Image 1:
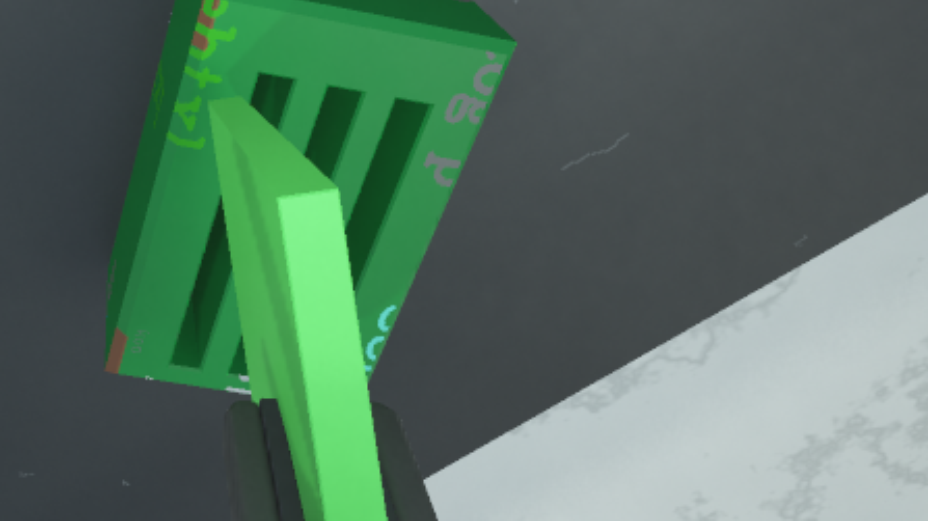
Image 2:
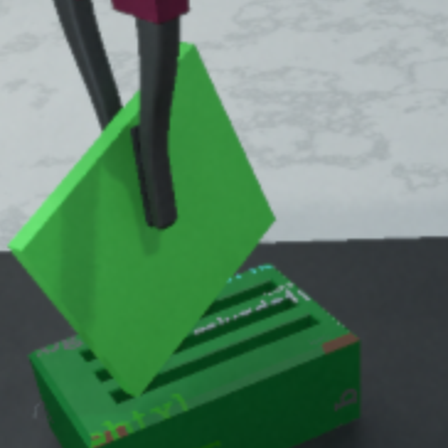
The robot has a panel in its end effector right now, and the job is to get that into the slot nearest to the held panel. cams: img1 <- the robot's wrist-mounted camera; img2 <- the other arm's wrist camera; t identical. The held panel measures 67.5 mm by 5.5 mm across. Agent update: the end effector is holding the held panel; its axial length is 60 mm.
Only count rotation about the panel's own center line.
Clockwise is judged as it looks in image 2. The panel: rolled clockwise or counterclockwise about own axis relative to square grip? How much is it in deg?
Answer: Counterclockwise, 9°
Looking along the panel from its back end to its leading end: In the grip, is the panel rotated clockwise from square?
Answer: No
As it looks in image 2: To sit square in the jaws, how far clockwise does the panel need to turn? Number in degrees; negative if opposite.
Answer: 9
